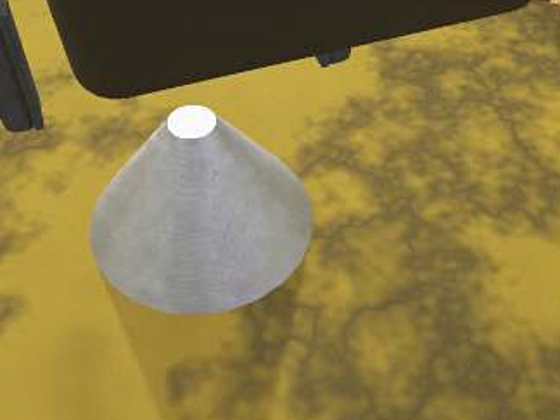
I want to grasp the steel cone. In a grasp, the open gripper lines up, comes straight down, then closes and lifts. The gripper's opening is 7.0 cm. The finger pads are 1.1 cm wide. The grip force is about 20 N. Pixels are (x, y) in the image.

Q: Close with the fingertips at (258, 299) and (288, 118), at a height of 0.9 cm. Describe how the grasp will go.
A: It slips out of the fingers as they lift.
